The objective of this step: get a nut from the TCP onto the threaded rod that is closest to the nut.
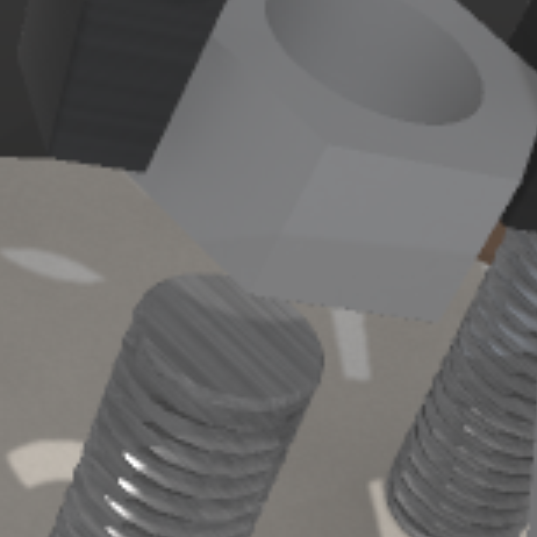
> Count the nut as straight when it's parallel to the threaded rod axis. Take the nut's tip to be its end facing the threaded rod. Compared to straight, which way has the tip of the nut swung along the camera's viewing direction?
Toward the camera
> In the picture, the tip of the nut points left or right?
left
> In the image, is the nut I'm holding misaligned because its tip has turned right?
No
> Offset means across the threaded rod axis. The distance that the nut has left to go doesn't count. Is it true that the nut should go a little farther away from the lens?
Yes
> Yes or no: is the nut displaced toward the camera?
Yes
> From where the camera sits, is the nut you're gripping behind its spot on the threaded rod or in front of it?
In front
